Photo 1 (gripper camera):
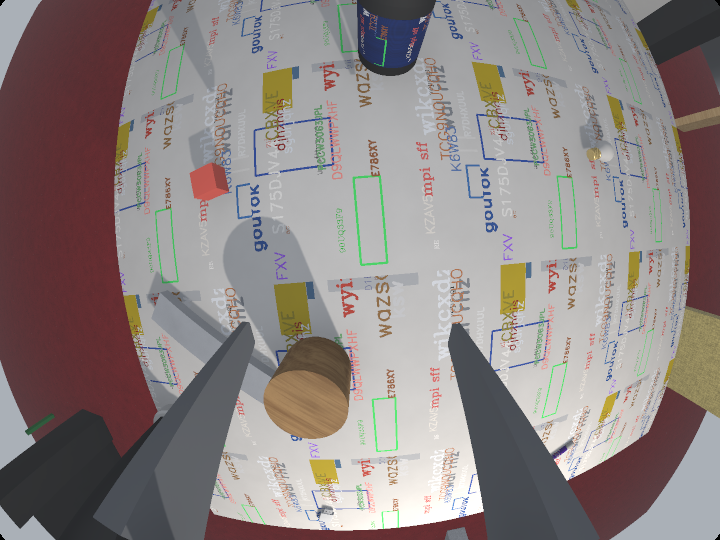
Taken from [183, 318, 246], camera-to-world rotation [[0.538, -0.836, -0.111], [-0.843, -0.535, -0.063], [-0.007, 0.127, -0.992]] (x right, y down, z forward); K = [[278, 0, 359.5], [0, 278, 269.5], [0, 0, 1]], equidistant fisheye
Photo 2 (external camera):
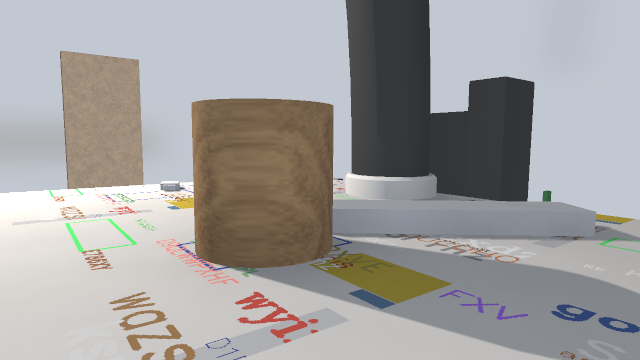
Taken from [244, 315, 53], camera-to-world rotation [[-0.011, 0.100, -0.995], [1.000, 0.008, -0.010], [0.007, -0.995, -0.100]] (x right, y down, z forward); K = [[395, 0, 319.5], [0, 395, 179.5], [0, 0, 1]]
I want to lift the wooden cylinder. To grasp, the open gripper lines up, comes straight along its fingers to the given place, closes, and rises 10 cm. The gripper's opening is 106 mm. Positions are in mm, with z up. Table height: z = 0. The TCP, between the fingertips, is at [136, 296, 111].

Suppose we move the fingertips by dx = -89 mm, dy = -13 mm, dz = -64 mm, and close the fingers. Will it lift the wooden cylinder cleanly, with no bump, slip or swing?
Yes
